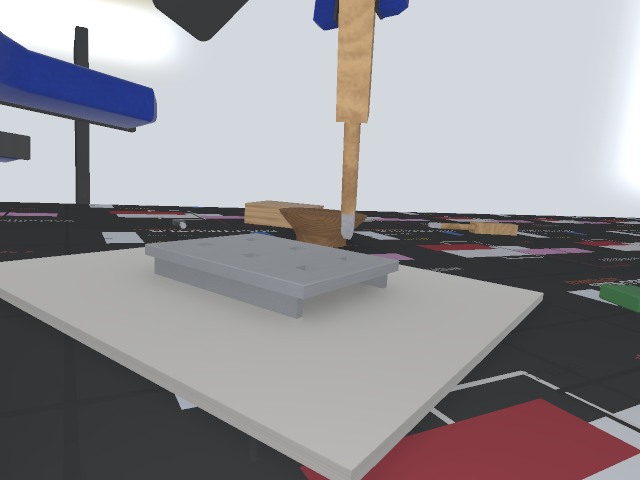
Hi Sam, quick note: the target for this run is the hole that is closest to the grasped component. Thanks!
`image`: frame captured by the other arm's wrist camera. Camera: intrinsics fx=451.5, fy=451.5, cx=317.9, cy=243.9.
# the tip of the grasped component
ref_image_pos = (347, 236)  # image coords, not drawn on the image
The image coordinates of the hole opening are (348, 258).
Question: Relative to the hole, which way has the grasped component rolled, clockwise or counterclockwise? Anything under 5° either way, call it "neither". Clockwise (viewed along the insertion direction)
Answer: counterclockwise
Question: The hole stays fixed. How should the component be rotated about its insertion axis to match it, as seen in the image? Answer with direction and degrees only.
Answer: clockwise 28 degrees
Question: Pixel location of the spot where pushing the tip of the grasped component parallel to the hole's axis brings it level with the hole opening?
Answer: (345, 259)
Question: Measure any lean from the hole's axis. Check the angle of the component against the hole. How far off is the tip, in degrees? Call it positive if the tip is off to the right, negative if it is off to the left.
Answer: +2°
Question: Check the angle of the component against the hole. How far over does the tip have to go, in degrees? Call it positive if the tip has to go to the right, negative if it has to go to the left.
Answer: -2°
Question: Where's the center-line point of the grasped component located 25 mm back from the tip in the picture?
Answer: (350, 174)
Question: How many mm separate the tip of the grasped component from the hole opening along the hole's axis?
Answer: 9 mm
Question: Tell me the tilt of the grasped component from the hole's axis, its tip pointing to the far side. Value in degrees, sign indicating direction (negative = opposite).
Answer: 21
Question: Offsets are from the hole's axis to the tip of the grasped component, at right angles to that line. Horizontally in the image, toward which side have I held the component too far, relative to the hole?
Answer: The left.
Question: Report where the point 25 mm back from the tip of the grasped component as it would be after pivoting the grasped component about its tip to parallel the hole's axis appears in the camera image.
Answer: (352, 170)
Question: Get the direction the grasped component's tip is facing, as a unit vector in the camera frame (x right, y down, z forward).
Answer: [-0.01, 0.87, 0.50]
